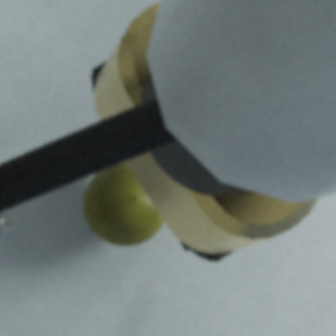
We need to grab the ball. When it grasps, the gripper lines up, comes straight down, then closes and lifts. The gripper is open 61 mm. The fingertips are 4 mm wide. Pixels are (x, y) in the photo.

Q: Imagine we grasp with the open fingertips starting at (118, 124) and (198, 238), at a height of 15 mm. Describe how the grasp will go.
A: It slips out as the fingers close.
